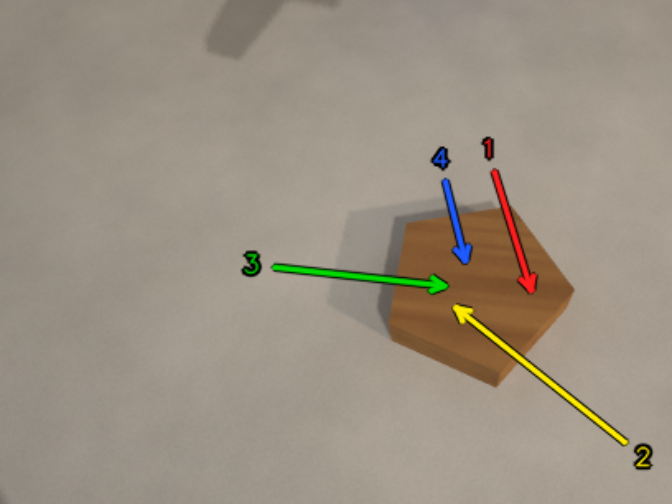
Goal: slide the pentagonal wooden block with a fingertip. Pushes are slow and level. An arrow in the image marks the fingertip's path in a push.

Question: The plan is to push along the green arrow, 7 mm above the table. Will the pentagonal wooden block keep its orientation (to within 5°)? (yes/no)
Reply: yes

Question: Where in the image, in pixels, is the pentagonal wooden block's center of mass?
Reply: (475, 289)

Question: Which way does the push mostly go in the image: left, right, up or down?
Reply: right

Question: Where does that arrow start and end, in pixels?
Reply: From (274, 267) to (444, 285)
